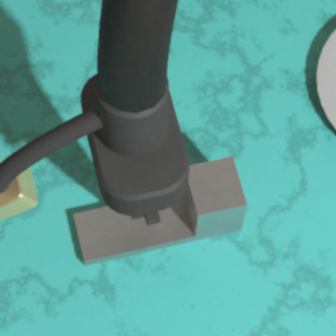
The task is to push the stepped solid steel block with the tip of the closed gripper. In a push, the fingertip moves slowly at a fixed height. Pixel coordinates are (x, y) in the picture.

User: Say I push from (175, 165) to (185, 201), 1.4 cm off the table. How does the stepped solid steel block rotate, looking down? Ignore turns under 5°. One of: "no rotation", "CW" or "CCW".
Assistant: no rotation
